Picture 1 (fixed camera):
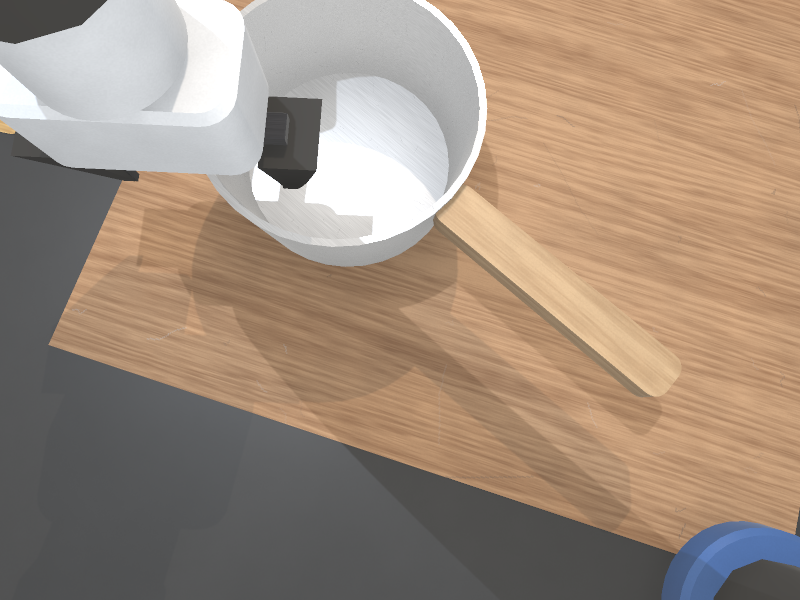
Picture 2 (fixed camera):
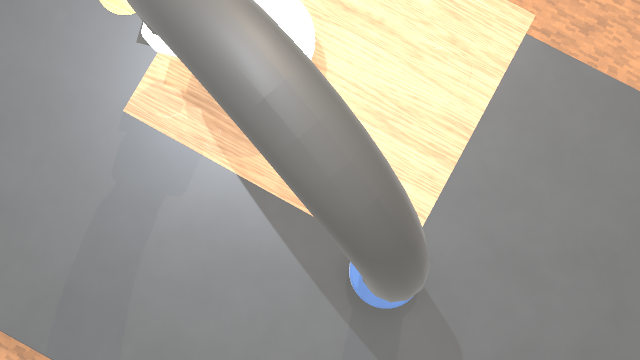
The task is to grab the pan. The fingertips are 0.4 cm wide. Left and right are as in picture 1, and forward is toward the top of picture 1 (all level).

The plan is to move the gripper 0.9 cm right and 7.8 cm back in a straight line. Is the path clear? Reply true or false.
false
